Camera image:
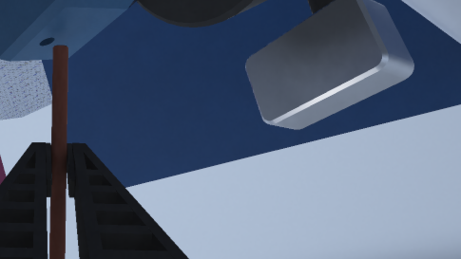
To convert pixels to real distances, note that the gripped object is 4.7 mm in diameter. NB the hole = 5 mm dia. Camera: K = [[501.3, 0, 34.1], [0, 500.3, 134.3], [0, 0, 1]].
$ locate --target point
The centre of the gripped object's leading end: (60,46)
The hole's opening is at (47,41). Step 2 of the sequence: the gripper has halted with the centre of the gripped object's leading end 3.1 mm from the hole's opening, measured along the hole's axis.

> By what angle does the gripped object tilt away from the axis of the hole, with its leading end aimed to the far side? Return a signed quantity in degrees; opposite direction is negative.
-4
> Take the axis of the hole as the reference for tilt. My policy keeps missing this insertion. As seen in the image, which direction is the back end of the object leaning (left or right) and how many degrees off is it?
Left, 21 degrees
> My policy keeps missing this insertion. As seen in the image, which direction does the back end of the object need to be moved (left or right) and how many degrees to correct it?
Right, 21 degrees
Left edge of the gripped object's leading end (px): (53,46)
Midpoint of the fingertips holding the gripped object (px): (58,151)
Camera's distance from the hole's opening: 15.7 cm
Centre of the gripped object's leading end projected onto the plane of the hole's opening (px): (57,37)
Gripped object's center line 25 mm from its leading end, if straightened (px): (88,121)
